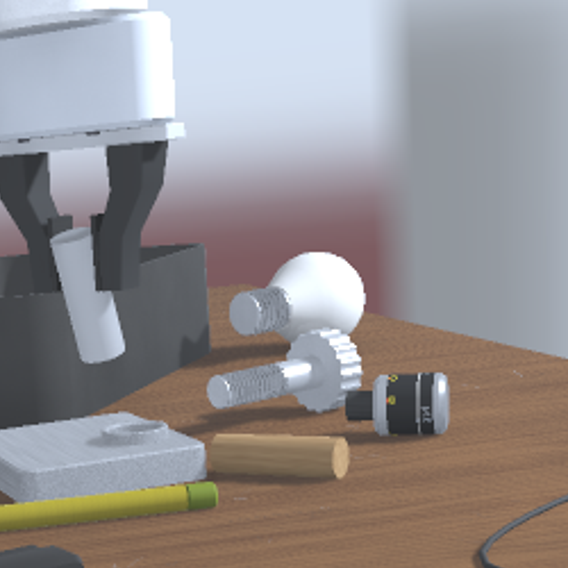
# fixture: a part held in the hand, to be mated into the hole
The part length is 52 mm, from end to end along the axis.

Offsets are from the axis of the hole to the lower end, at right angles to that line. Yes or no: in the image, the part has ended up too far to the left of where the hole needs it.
Yes
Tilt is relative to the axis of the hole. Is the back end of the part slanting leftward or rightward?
It slants leftward.
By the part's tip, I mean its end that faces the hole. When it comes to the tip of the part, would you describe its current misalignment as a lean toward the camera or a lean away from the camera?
Away
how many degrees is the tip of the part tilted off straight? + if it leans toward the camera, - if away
-12°
